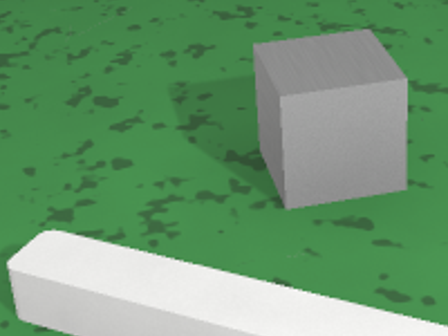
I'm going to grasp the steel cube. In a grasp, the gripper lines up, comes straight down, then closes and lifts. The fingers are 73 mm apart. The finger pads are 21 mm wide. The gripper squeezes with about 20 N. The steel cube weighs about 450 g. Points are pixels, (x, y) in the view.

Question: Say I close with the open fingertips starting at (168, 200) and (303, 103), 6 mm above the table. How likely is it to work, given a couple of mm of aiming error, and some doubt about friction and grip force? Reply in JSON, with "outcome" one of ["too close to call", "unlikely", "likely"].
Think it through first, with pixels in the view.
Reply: Way in: clear.
The fingers overlap it by 32 mm from their tips.
They meet a corner or a slope.
That's too steep for friction to hold.
Answer: {"outcome": "unlikely"}
